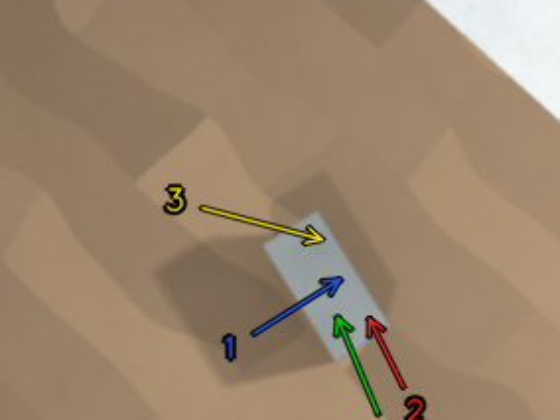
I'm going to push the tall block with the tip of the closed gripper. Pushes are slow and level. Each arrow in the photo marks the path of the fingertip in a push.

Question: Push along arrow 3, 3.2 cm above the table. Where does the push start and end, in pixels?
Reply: From [201, 207] to [321, 239]

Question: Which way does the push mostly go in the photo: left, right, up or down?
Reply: right

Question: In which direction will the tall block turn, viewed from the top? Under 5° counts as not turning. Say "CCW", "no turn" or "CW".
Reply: CW
